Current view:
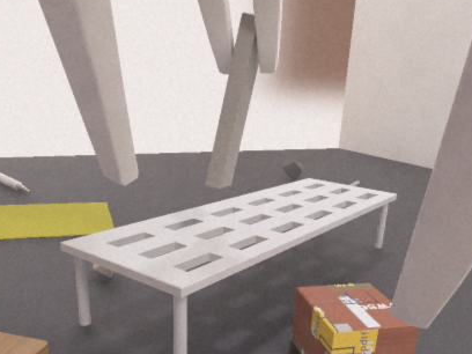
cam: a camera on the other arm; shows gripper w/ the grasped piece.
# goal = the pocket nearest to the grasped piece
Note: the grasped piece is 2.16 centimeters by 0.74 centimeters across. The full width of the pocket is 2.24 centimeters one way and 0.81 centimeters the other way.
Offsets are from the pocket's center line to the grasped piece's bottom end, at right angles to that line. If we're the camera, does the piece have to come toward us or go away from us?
toward us
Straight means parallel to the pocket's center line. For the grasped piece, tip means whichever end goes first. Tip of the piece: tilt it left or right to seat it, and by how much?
Right by 11°
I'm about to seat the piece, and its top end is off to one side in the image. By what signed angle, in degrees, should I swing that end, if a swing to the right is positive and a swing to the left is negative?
-11°
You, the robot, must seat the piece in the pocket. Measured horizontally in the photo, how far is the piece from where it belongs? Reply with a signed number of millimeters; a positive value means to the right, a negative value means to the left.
+0.9 mm
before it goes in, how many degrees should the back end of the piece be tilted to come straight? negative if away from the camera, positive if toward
+4°
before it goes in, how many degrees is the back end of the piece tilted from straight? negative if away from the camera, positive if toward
-4°
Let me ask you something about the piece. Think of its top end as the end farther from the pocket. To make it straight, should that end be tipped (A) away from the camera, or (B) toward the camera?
B
